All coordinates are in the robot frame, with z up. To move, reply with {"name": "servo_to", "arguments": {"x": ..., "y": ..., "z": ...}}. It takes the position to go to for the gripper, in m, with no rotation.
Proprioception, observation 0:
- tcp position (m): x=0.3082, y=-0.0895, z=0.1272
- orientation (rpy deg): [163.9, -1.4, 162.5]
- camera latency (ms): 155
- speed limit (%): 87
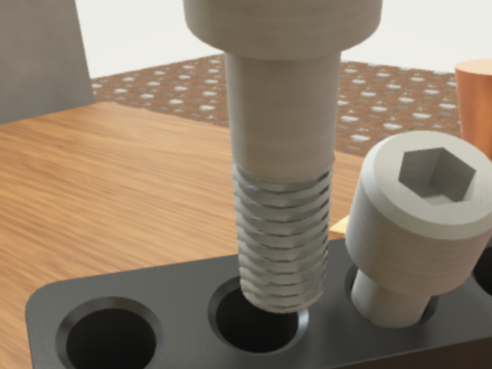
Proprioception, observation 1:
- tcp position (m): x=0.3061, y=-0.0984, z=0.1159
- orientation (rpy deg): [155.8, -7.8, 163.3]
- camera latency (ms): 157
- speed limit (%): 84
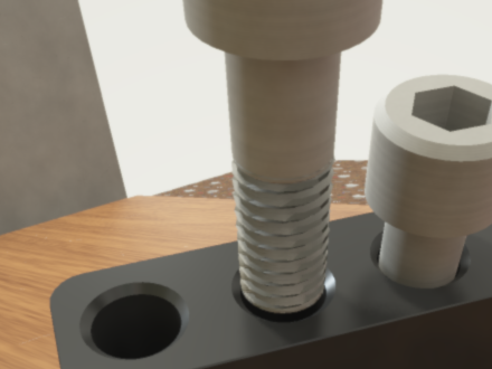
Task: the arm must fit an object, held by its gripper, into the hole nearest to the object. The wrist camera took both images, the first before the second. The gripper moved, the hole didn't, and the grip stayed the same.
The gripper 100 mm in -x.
{"name": "servo_to", "arguments": {"x": 0.2061, "y": -0.0984, "z": 0.1159}}

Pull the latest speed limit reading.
84%
